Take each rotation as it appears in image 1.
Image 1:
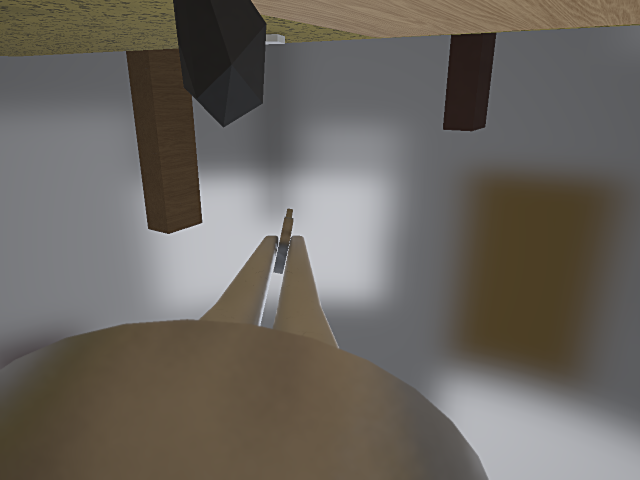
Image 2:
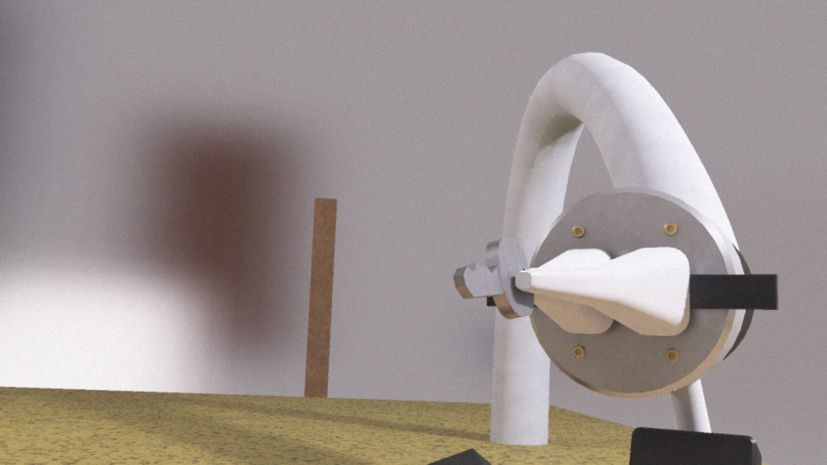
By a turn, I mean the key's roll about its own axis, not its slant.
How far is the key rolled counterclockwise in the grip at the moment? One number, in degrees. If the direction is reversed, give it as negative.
-12

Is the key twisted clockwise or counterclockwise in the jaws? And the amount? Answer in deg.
Clockwise, 12°

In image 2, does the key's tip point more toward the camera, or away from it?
Toward

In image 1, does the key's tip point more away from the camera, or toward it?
Away
